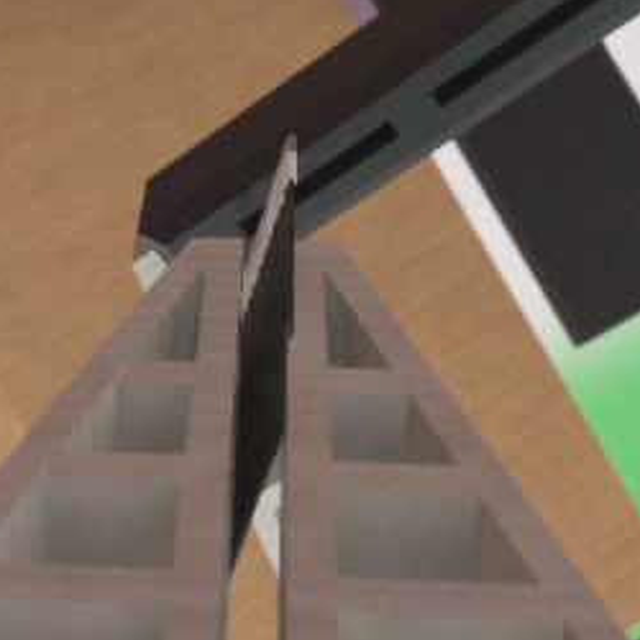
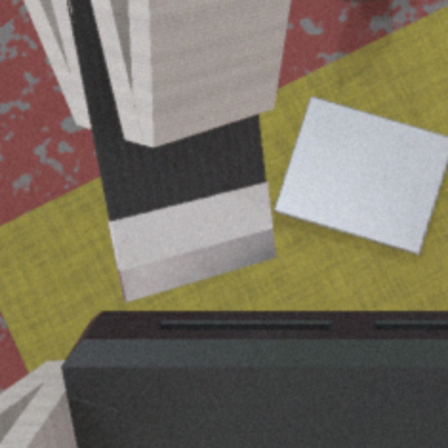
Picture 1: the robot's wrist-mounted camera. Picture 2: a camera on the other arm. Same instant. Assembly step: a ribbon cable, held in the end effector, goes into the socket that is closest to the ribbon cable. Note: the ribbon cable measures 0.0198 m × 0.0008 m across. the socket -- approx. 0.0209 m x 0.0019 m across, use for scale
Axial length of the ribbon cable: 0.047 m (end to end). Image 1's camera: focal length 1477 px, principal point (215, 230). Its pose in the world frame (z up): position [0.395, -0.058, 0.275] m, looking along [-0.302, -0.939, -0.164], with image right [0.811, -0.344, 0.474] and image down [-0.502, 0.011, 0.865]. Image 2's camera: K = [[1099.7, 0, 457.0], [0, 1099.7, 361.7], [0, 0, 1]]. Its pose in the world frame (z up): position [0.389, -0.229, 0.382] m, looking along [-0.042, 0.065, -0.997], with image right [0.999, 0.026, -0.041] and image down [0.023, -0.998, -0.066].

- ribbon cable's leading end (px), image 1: (267, 212)
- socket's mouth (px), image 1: (316, 181)
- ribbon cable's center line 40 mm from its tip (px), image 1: (259, 440)
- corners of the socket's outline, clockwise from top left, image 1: (237, 225), (387, 123), (398, 135), (247, 237)
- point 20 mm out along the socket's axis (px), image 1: (322, 271)
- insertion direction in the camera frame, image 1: [0.03, -0.48, 0.88]
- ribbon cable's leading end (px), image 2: (202, 277)
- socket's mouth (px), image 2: (245, 325)
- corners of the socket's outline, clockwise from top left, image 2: (161, 321), (330, 321), (329, 328), (158, 328)
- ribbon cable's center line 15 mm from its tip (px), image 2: (184, 159)
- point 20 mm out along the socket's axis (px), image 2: (228, 168)
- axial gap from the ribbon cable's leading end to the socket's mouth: 5 mm
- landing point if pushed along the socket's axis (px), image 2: (207, 316)
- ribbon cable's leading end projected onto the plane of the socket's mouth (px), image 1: (267, 190)

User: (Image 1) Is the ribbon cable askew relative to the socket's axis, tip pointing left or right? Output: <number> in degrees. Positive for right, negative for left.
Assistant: 1

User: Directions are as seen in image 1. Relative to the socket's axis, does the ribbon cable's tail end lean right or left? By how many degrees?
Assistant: left, 1 degree

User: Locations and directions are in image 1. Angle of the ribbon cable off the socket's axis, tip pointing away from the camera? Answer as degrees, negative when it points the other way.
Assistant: -1

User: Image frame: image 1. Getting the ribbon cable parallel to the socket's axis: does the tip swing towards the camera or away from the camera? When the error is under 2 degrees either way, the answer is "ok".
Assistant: ok

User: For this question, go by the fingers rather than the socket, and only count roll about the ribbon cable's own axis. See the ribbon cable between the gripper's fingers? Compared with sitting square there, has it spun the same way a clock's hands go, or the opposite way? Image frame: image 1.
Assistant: It has spun the same way as a clock's hands, by 14°.

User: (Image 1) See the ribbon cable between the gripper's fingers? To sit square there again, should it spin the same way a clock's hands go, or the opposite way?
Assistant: It should spin the opposite way to a clock's hands, by 14°.

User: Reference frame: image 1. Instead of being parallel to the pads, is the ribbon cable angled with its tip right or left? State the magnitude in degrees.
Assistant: 0 degrees

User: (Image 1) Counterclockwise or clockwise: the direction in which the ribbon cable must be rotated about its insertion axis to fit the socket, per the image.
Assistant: clockwise

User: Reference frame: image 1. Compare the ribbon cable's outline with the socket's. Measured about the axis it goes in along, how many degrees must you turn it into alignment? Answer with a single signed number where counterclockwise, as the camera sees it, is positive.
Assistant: -36 degrees
